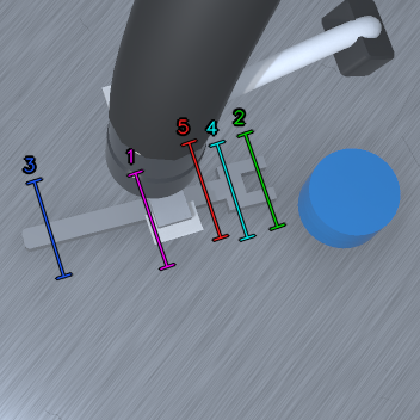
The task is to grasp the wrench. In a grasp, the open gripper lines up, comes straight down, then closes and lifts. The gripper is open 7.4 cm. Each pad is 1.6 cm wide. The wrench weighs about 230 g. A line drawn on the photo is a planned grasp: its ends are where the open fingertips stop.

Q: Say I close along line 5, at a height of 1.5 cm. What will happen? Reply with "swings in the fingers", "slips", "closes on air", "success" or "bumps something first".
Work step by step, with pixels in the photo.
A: Open fingertips: [189, 142] and [220, 237]
Way in: clear.
Between the pads: nothing. They close 0.6 cm short of it.
Answer: closes on air
